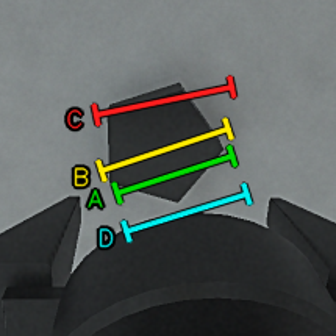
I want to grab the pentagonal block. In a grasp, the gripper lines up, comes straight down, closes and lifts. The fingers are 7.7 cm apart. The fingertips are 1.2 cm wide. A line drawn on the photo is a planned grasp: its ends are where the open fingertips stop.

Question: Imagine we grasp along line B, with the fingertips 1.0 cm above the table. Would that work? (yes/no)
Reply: yes
